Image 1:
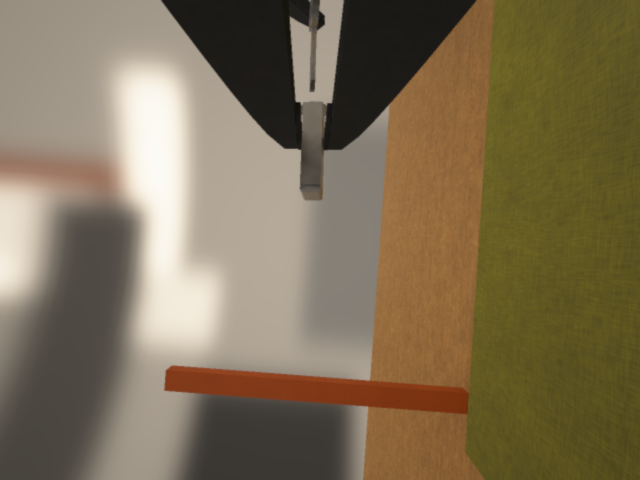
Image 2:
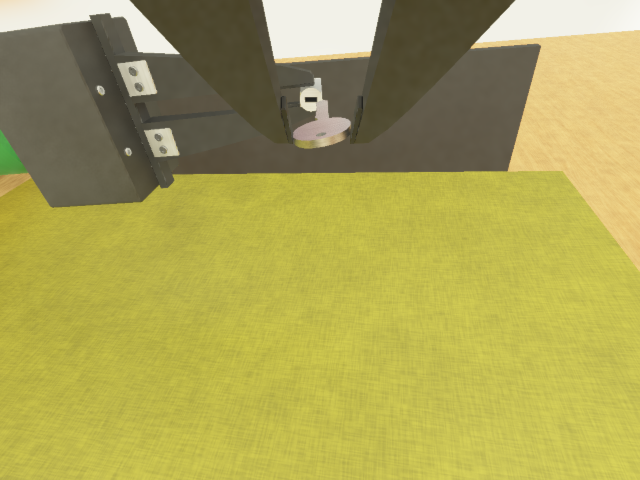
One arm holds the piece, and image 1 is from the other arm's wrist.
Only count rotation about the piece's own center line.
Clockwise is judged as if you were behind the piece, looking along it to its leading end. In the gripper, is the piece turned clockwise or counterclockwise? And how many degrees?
counterclockwise, 11°

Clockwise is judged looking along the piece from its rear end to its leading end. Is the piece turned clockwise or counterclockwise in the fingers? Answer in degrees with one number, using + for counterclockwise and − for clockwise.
11

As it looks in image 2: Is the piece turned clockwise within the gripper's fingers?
no
